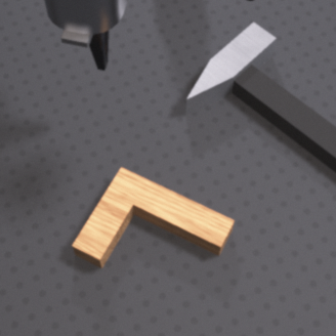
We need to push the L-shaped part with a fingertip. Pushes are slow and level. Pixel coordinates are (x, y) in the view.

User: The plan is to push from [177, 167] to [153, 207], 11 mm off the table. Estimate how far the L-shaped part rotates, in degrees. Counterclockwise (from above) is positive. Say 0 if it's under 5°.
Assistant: 0
